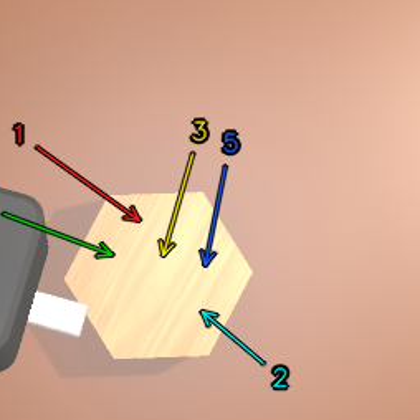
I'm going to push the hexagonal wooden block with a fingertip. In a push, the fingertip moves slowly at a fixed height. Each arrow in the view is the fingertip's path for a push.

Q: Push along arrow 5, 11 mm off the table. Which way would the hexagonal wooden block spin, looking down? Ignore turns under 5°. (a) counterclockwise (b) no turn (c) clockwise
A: c
